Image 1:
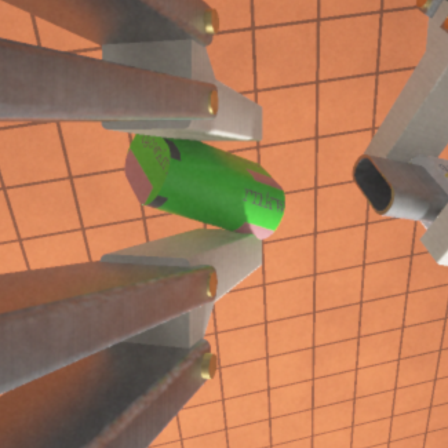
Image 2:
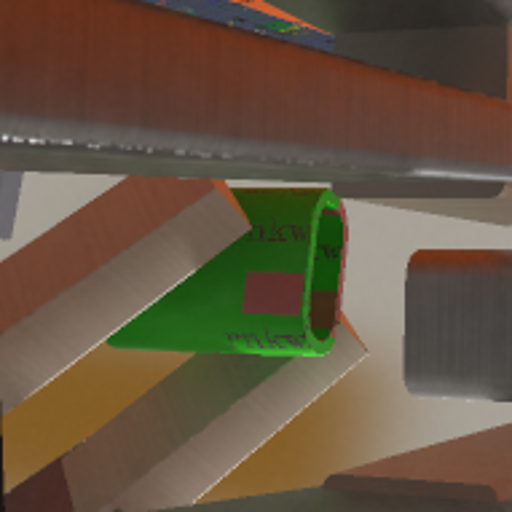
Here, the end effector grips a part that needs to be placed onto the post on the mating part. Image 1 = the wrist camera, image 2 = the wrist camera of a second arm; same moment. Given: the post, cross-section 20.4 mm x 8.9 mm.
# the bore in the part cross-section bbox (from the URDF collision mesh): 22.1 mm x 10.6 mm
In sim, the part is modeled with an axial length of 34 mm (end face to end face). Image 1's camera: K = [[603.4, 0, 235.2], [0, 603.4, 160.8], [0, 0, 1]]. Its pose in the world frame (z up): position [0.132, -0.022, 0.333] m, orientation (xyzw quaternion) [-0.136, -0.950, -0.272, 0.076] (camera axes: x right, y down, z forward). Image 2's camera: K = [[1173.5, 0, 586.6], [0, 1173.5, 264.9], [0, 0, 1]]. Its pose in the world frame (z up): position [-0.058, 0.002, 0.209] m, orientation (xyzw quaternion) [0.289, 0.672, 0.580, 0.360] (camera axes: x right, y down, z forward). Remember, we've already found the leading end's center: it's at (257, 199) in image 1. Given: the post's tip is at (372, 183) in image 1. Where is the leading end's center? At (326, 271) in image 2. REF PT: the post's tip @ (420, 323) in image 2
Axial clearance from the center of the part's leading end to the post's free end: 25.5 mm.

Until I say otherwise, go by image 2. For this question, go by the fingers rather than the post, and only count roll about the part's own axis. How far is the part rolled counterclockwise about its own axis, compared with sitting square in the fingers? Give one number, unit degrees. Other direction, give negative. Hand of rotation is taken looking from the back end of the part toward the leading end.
-27

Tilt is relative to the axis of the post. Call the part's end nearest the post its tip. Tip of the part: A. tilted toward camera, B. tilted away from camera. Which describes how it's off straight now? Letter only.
B

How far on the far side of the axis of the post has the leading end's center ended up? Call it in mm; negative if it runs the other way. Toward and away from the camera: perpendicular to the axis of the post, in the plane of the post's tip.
15.7

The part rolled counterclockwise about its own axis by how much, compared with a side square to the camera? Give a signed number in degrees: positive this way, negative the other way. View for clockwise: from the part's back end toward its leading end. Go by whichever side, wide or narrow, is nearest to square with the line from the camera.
13

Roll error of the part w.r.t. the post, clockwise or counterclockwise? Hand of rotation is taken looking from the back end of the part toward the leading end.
Counterclockwise
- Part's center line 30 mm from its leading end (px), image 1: (161, 167)
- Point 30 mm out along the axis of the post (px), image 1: (276, 166)
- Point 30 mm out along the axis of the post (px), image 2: (239, 317)
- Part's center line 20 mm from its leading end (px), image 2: (209, 269)
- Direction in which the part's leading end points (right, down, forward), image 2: [0.98, 0.02, -0.17]
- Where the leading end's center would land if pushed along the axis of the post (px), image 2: (472, 274)
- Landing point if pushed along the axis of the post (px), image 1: (334, 211)

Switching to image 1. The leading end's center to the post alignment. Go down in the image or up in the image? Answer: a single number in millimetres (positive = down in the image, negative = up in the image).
-9.1

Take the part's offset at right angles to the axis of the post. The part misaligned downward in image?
Yes
